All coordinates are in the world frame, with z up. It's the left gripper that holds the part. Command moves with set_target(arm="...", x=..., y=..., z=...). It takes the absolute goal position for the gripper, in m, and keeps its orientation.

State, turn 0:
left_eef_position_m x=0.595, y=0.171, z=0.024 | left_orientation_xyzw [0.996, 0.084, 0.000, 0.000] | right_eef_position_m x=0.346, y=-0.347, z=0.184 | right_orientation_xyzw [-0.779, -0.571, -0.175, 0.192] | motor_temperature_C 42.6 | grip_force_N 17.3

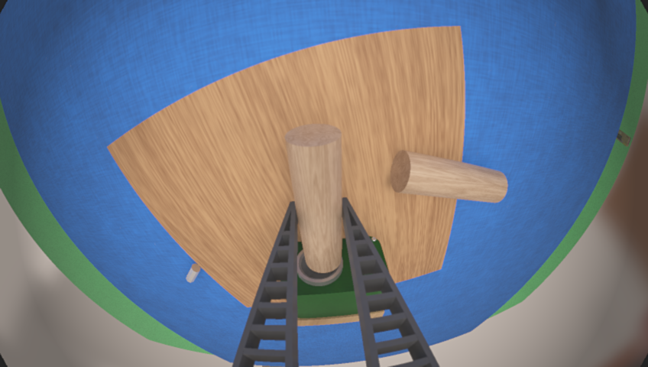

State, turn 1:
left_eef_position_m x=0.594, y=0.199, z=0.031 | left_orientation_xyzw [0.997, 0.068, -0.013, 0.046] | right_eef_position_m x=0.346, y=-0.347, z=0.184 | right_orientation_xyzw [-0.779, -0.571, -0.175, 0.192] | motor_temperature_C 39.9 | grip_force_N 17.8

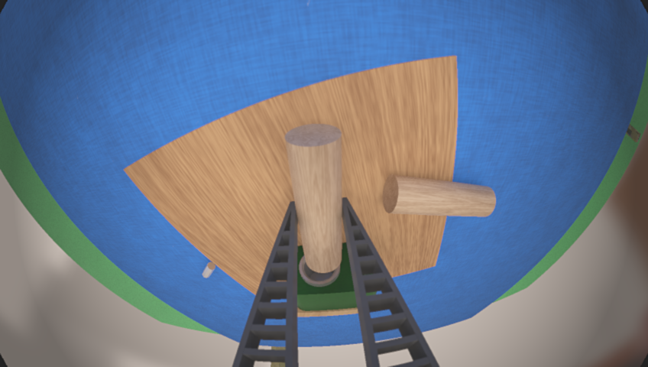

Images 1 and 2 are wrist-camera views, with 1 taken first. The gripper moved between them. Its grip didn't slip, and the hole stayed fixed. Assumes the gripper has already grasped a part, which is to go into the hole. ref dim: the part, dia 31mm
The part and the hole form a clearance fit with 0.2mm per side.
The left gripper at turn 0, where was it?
x=0.595, y=0.171, z=0.024
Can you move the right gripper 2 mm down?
set_target(arm="right", x=0.346, y=-0.347, z=0.182)
